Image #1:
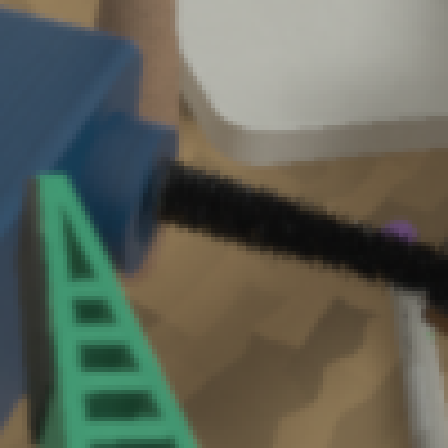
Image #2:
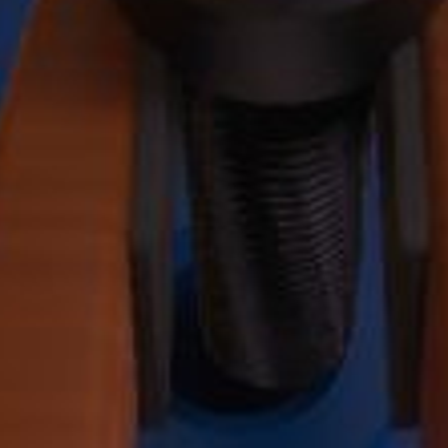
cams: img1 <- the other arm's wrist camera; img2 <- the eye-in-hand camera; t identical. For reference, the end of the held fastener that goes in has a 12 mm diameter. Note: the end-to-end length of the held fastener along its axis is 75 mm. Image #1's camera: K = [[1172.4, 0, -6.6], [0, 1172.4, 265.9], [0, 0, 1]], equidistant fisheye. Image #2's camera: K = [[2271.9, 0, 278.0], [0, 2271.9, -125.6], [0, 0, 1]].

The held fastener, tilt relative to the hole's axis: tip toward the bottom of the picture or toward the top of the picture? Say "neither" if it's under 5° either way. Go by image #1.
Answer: neither
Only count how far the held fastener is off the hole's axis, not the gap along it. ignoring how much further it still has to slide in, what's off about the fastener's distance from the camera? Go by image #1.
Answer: it's too close
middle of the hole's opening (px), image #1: (152, 202)
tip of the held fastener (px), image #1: (164, 190)
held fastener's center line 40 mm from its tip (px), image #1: (388, 259)
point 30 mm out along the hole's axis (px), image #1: (318, 253)
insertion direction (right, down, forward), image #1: [-0.90, -0.30, 0.31]
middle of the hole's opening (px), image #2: (236, 322)
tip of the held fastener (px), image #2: (278, 316)
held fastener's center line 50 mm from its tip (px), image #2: (277, 46)
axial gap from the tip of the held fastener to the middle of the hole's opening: 0.17 cm
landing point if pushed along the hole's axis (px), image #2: (277, 323)
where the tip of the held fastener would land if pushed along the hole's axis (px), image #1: (154, 187)
